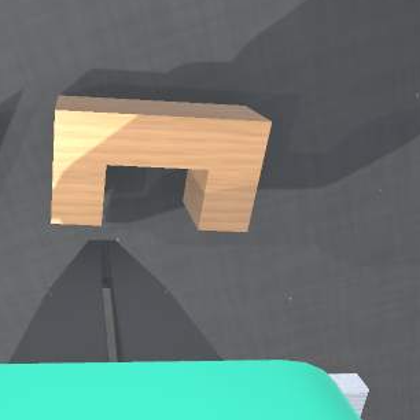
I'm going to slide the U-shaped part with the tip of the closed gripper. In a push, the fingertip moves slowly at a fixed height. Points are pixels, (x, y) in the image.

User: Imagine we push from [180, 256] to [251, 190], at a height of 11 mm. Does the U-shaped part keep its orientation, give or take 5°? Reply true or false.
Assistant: false
